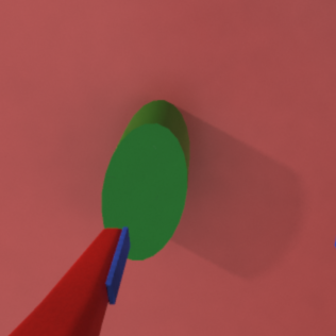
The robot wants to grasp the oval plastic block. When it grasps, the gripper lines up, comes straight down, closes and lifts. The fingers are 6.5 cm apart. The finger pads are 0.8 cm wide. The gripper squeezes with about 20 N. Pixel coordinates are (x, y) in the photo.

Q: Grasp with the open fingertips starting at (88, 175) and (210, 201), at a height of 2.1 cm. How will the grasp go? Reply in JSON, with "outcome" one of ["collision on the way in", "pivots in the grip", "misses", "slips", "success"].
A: {"outcome": "success"}
